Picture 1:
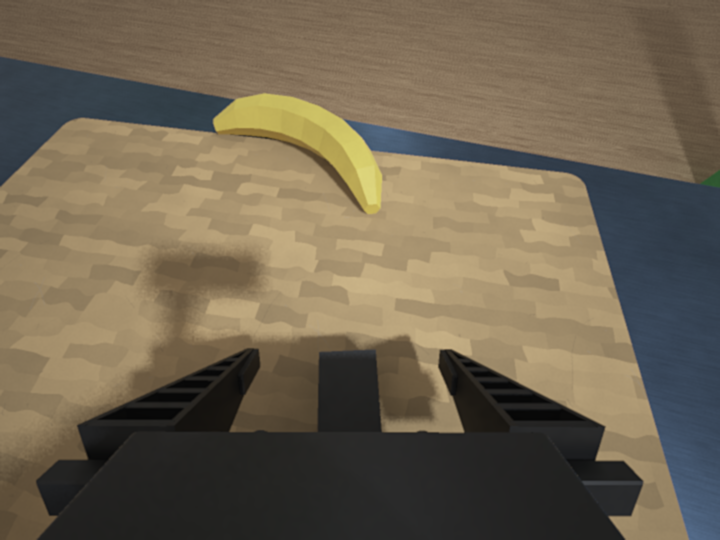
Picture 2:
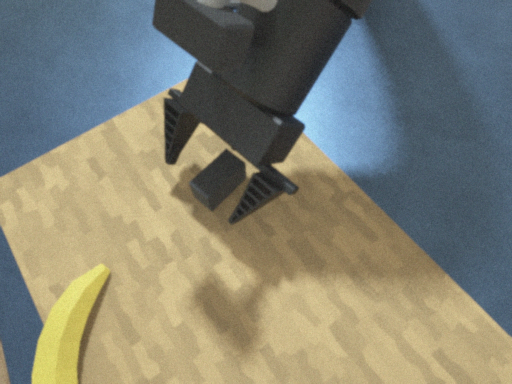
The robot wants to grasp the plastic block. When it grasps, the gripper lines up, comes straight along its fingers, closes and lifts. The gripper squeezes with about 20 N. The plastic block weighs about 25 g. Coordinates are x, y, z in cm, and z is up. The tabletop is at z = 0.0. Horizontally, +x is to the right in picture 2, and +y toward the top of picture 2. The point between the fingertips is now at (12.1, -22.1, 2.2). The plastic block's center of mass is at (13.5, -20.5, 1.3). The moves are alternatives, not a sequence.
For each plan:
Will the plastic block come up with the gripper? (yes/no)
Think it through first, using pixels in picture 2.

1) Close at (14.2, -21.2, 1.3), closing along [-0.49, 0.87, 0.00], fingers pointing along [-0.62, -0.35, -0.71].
Open fingertips: (208, 156) and (247, 220)
Their height above the table: 1.3 cm
Way in: clear.
The fingers overlap it by 2.4 cm from their tips.
Width at the pads: 2.3 cm
Once gripped, the pads press on it head-on.
Weight: about 25 g
Center of mass: (219, 180)
The pads can hold that.
Answer: yes

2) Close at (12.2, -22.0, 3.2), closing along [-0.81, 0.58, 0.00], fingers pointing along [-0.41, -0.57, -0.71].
Open fingertips: (165, 162) and (235, 209)
Their height above the table: 3.2 cm
Way in: clear.
Between the pads: nothing. They close 0.3 cm short of it.
Answer: no

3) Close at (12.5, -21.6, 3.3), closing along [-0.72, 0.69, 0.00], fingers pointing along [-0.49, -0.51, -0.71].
Open fingertips: (174, 154) and (235, 209)
Their height above the table: 3.3 cm
Way in: clear.
Between the pads: nothing. They close 0.4 cm short of it.
Answer: no
